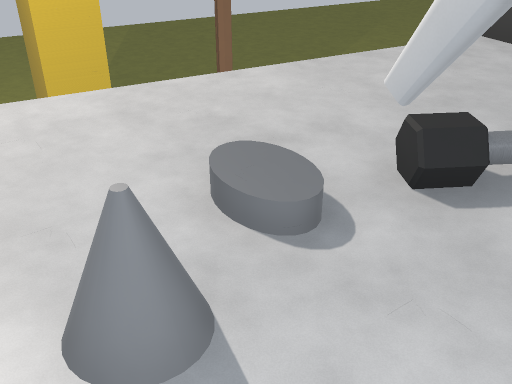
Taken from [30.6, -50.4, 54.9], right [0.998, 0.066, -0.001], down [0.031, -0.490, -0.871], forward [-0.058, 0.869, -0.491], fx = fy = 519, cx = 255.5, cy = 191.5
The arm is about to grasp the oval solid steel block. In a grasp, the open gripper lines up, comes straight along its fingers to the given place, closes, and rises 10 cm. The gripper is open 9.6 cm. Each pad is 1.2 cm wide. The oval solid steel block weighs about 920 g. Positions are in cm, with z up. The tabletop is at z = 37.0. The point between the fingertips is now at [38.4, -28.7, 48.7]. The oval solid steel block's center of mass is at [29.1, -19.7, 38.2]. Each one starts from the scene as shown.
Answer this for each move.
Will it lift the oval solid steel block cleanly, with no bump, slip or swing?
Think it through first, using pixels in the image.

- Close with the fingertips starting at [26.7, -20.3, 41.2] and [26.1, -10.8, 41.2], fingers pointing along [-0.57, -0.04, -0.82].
Open fingertips: [226, 146] and [233, 96]
Their height above the table: 4.2 cm
Way in: clear.
Between the pads: nothing. They close 1.7 cm short of it.
Answer: No

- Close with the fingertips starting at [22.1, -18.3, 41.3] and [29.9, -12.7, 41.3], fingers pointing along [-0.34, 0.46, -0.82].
Open fingertips: [162, 130] and [279, 104]
Their height above the table: 4.3 cm
Way in: clear.
Between the pads: nothing. They close 2.7 cm to the side of it.
Answer: No

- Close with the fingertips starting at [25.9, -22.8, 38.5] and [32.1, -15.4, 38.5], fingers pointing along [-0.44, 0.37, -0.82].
Open fingertips: [211, 202] and [307, 154]
Their height above the table: 1.5 cm
Way in: clear.
The fingers overlap it by 1.6 cm from their tips.
Width at the pads: 6.6 cm
Once gripped, the pads press on it head-on.
Weight: about 920 g
Center of mass: [263, 183]
The pads can hold that.
Answer: Yes

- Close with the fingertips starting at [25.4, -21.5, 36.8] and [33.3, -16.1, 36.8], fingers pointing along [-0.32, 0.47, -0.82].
Open fingertips: [206, 213] and [323, 178]
Their height above the table: -0.2 cm
Way in: a finger hits the table at [208, 216].
Answer: No
